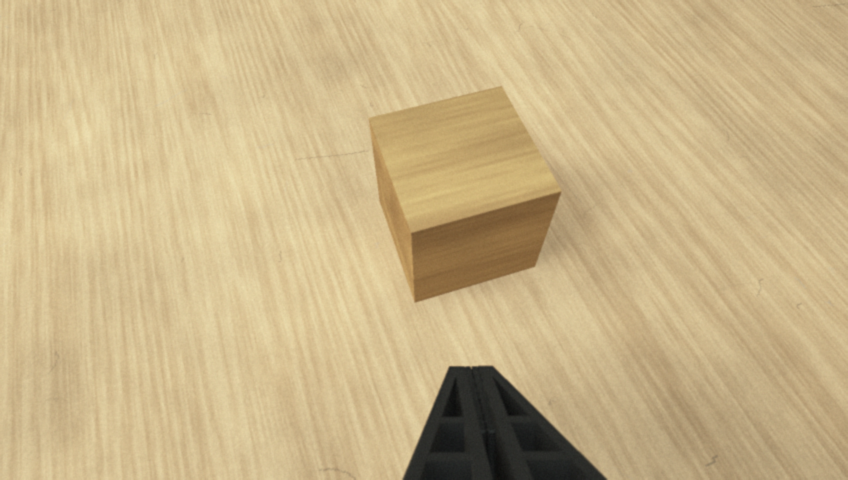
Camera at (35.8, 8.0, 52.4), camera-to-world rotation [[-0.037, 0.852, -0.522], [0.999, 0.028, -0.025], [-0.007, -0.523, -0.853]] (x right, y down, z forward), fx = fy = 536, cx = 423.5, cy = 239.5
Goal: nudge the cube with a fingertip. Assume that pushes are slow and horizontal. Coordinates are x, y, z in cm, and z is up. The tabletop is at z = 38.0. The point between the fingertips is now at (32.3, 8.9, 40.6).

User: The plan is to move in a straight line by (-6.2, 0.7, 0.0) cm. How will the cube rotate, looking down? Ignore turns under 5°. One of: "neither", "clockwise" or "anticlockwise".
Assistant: anticlockwise
